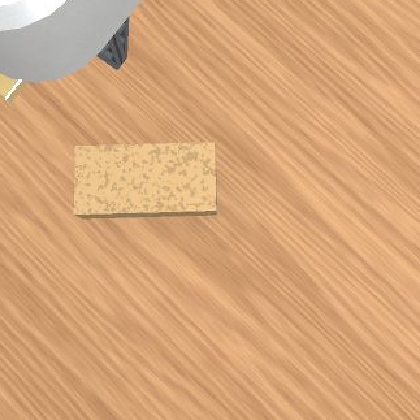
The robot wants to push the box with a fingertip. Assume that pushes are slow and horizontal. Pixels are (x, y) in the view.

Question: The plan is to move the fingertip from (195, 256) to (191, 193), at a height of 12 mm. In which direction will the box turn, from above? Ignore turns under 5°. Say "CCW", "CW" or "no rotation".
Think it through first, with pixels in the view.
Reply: In the view, it goes mostly up.
The center of mass is at (147, 181).
The push's line passes right of the center of mass.
Pushing up, right of the center of mass, turns it counterclockwise.
Answer: CCW
